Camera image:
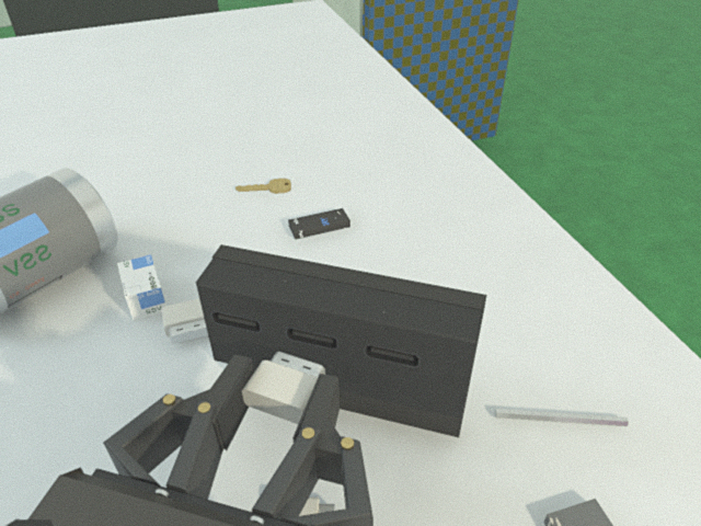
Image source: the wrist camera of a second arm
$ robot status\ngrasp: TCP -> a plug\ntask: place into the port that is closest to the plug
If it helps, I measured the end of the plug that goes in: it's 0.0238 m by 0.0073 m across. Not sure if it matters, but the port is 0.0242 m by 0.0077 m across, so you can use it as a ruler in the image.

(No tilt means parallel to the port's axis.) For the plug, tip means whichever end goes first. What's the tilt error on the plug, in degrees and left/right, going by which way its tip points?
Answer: 6° right

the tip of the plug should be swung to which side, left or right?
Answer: left
